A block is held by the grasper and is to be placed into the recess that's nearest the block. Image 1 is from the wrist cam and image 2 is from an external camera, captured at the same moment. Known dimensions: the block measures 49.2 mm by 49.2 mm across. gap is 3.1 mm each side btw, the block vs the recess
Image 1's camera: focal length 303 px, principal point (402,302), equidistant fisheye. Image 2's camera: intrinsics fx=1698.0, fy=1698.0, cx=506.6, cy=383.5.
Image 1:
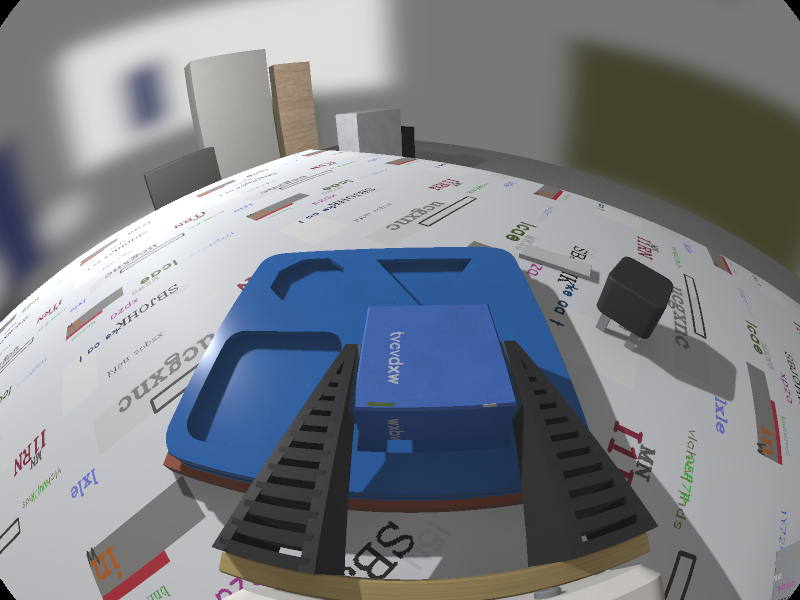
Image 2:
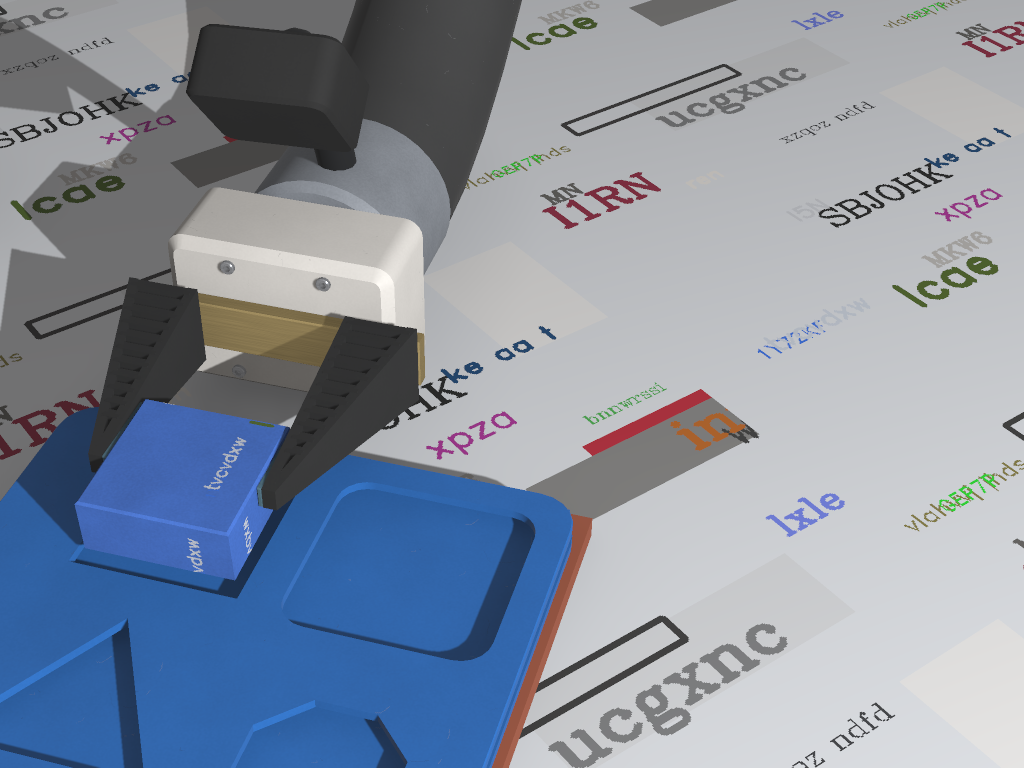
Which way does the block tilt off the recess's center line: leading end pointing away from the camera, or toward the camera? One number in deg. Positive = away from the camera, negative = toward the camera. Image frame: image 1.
-2
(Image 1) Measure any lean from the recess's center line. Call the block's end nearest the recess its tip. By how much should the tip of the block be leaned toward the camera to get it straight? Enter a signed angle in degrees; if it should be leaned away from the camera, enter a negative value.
-2°
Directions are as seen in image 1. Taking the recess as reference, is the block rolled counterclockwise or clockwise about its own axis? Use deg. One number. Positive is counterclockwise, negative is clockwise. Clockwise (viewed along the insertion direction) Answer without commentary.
0
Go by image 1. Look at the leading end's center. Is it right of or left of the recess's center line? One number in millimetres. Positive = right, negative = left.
-1
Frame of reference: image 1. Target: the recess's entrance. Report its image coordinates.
(432,388)
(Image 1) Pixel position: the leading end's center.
(430,384)
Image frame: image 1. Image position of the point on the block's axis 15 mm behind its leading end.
(432,358)
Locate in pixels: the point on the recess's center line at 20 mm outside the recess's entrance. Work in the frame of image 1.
(435,355)
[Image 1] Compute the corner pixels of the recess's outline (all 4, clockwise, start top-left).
(370,339), (488,336), (512,446), (356,451)
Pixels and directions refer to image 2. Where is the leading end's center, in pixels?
(192,510)
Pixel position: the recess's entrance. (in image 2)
(189,519)
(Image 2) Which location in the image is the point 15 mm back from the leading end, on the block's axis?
(186,475)
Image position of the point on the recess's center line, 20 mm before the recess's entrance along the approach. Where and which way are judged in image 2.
(182,471)
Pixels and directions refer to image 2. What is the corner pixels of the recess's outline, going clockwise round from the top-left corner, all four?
(147,446), (304,479), (237,598), (68,561)
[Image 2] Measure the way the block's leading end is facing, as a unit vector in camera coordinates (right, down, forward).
[0.00, 0.76, 0.65]
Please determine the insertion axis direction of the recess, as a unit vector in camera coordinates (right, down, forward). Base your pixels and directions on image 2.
[-0.01, 0.78, 0.63]
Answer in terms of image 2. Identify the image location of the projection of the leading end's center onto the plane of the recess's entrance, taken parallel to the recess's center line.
(193,518)
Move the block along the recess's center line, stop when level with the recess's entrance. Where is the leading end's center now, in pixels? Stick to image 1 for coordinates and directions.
(430,389)
